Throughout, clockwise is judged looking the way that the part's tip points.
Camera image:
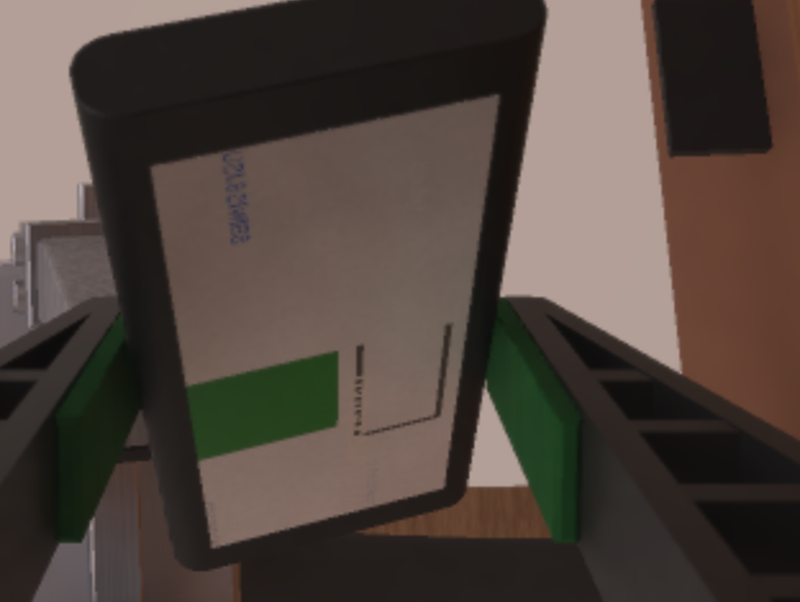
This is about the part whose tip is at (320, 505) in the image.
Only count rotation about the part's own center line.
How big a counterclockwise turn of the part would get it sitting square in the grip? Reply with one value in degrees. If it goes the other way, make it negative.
-15

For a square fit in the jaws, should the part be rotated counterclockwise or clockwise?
clockwise

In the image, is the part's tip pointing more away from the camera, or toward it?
away
